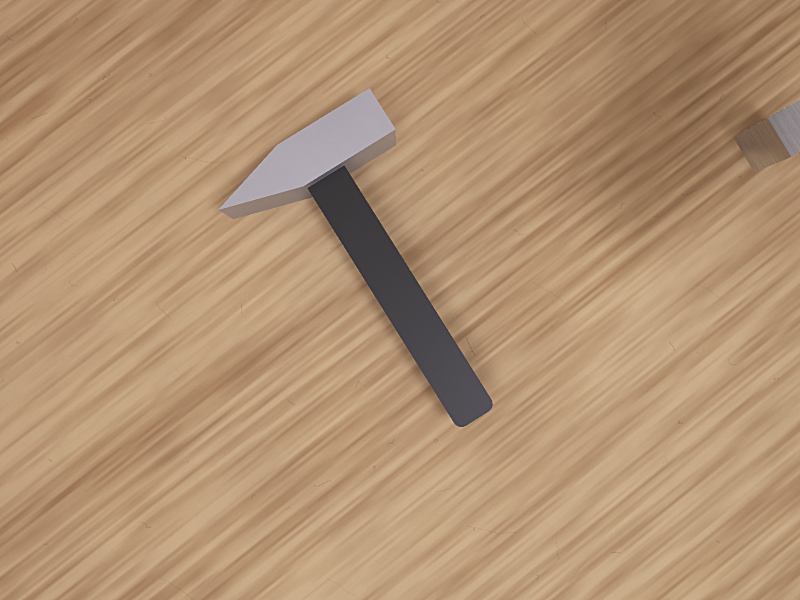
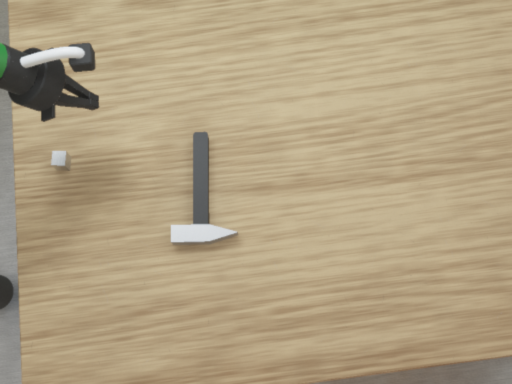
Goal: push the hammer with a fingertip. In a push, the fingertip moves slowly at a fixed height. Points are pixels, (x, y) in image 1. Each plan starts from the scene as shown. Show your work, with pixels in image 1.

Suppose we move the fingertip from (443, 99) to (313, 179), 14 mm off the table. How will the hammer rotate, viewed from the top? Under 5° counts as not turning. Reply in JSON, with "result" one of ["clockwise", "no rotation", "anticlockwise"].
Center of mass: (327, 169)
Looking along the push, its line passes 1 mm left of the center of mass.
That leaves almost no lever to turn it.
Answer: {"result": "no rotation"}

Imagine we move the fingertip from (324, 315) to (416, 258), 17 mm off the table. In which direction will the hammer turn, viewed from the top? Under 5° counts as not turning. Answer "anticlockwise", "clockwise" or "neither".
Center of mass: (327, 169)
Looking along the push, its line passes 70 mm right of the center of mass.
Pushing on the right turns it counterclockwise.
Answer: anticlockwise

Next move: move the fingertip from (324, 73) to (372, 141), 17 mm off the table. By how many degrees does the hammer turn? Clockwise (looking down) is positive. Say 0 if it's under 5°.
Center of mass: (327, 169)
Looking along the push, its line passes 29 mm left of the center of mass.
Pushing on the left turns it clockwise.
Answer: 32
